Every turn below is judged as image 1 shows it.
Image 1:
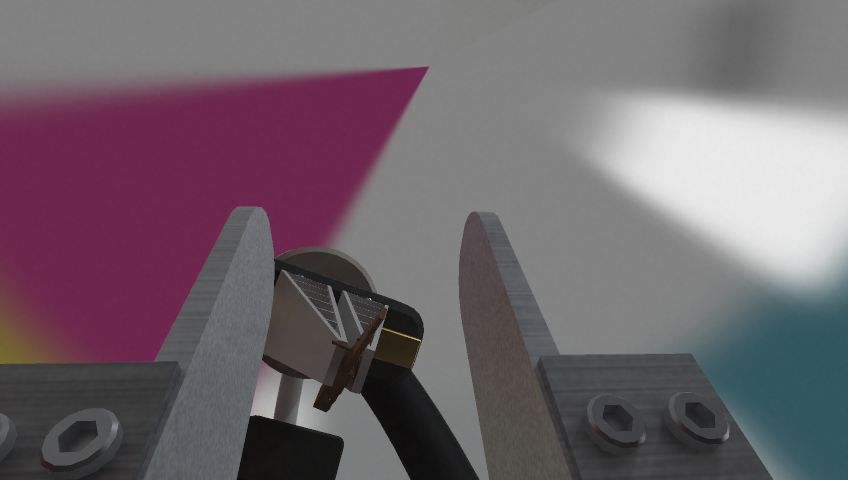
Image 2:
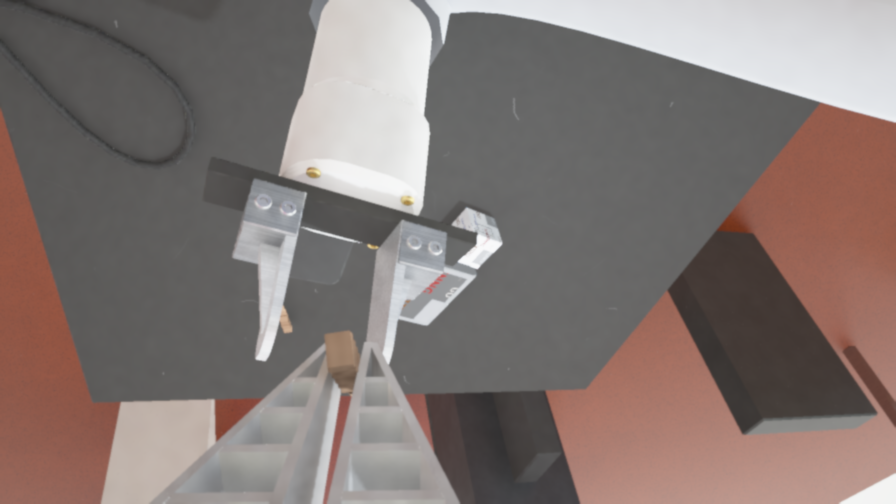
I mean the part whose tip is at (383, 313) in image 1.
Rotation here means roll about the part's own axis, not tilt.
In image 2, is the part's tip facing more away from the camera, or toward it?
away
